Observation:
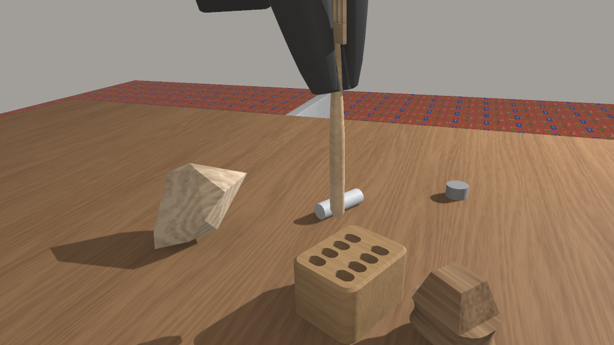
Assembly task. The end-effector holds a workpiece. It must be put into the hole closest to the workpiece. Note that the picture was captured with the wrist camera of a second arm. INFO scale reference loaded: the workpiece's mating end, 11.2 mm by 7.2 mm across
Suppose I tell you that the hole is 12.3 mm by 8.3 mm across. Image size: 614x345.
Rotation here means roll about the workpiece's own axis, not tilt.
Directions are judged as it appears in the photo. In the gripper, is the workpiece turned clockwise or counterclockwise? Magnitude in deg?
Clockwise, 12.9 degrees
